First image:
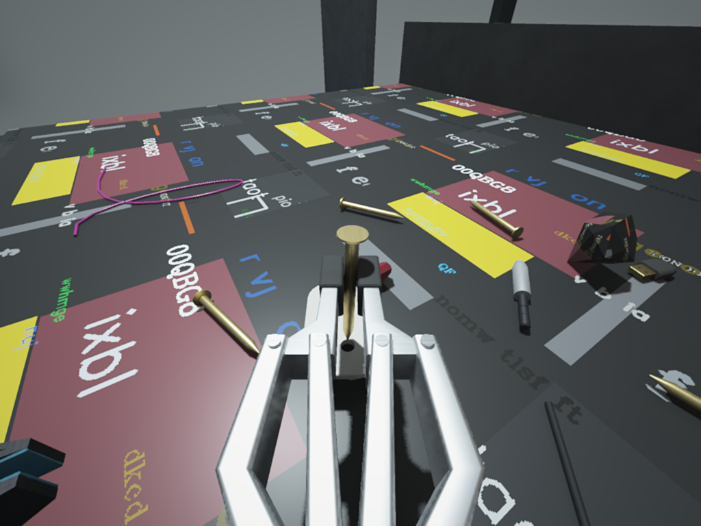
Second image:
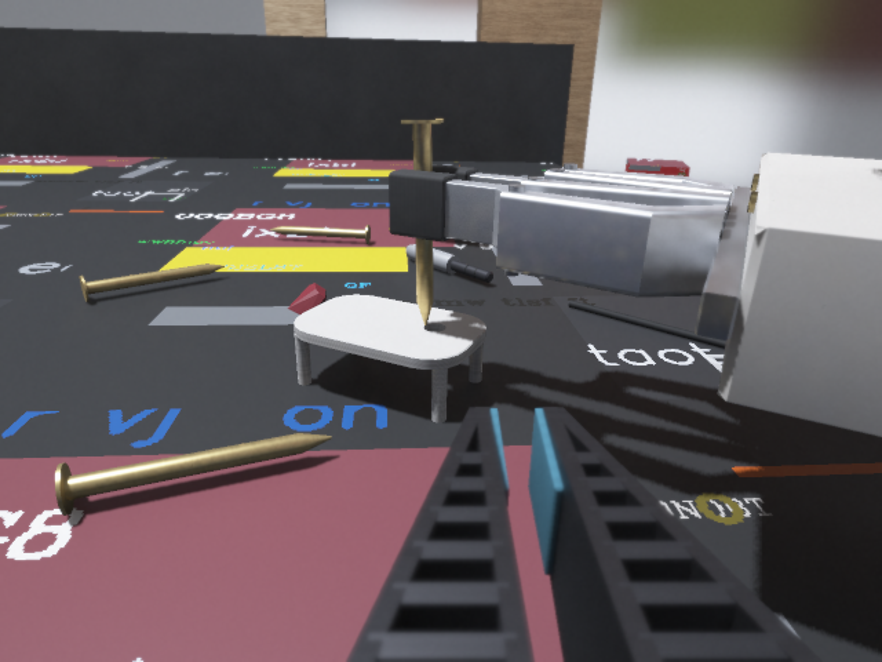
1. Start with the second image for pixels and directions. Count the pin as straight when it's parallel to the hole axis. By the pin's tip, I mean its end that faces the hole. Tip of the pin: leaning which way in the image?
Right
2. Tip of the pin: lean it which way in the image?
Left
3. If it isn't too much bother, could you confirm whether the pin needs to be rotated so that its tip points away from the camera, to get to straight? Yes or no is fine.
Yes
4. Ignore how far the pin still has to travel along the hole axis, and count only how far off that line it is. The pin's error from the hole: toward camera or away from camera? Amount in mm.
Away from camera, 1.6 mm.
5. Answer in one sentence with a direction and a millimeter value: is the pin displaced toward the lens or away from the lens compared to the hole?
It is displaced 1.6 mm away from the lens.
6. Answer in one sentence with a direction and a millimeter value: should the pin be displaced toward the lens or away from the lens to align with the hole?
It should be displaced 1.6 mm toward the lens.
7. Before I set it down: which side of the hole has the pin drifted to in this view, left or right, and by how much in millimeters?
Left, 3.2 millimeters
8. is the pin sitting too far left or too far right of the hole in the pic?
too far left
